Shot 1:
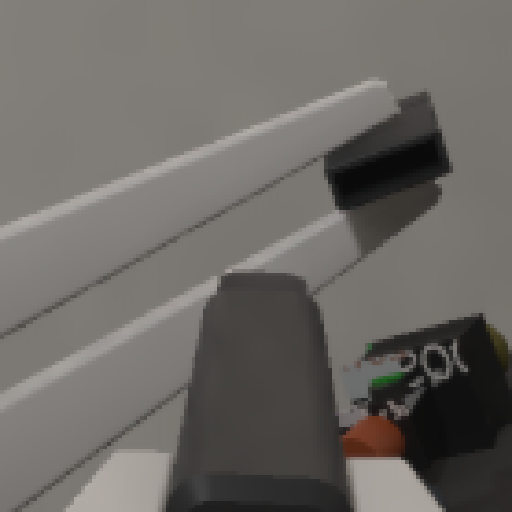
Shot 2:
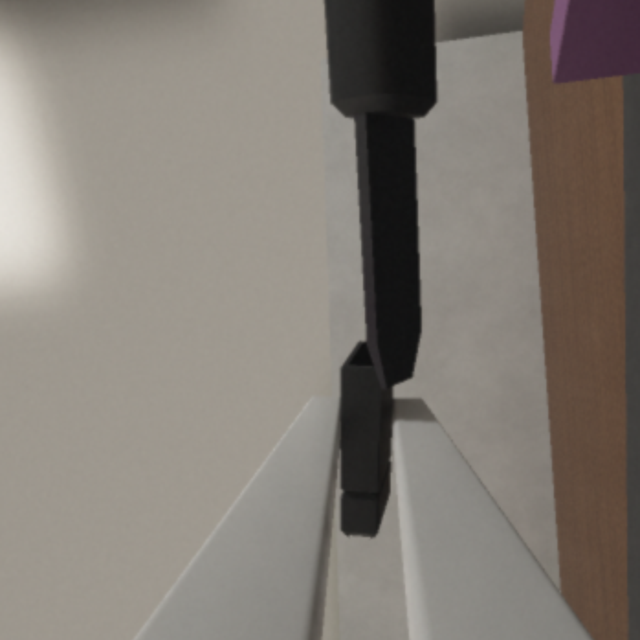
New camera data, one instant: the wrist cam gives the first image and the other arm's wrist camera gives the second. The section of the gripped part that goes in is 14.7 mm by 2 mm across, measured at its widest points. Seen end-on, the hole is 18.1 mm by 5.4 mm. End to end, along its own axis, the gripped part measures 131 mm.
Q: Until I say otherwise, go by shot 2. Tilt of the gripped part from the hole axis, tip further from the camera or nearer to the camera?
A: Nearer
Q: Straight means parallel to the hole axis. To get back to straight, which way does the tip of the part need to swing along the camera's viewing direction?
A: Away from the camera
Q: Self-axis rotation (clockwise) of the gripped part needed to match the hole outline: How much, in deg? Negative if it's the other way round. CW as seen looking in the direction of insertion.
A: -23
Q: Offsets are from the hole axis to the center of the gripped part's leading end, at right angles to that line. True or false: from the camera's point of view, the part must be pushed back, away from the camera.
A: True
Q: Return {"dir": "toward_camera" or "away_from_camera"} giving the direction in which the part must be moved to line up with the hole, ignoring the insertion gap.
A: {"dir": "away_from_camera"}
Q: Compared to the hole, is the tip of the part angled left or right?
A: Right.
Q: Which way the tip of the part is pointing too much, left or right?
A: It points too much to the right.
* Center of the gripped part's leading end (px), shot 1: (262, 274)
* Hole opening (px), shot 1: (388, 171)
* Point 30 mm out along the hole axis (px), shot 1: (393, 216)
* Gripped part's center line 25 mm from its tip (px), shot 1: (262, 304)
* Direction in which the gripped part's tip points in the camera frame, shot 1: [0.01, -0.33, 0.94]
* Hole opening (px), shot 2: (368, 353)
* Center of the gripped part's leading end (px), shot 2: (397, 383)
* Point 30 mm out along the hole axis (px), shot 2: (371, 200)
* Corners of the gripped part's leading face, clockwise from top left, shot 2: (381, 388), (407, 377), (412, 377), (386, 388)
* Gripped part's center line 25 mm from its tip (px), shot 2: (390, 230)
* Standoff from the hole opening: 2.5 mm
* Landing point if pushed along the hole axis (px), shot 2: (397, 396)
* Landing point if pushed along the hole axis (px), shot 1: (263, 270)
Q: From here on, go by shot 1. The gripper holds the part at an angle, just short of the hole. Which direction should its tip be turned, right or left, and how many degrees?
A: Right, 2 degrees
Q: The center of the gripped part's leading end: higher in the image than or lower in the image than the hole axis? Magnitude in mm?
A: 17.7 mm lower
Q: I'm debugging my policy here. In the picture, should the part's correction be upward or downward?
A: Upward
